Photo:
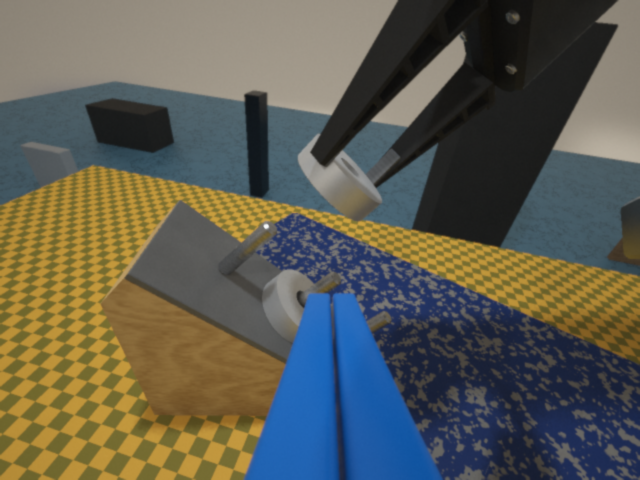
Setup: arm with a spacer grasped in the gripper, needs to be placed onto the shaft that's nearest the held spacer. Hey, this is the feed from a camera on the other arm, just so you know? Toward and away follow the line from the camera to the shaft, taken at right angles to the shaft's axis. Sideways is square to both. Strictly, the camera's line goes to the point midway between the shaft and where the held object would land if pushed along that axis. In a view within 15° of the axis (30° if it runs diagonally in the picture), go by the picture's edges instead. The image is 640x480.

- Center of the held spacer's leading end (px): (331, 187)
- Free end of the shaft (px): (272, 226)
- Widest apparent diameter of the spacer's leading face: 91 px
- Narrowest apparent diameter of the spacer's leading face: 22 px
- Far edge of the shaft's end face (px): (274, 224)
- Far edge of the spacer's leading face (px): (338, 180)
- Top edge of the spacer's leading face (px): (299, 154)
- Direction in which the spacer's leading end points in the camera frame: [-0.69, 0.62, 0.37]
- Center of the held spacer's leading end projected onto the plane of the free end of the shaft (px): (284, 228)
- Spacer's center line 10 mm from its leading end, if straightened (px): (345, 175)
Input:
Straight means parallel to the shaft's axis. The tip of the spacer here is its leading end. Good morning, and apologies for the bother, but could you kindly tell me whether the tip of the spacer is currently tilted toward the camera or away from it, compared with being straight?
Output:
Toward
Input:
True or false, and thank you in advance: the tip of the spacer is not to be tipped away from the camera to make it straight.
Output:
False
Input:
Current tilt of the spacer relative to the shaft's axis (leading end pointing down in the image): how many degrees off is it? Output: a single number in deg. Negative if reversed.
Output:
3
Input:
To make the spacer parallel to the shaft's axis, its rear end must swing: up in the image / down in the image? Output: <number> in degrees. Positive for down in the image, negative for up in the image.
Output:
3
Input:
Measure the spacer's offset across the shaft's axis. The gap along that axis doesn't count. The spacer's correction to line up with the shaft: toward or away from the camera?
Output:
Toward
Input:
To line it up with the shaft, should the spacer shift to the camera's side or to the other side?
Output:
the camera's side
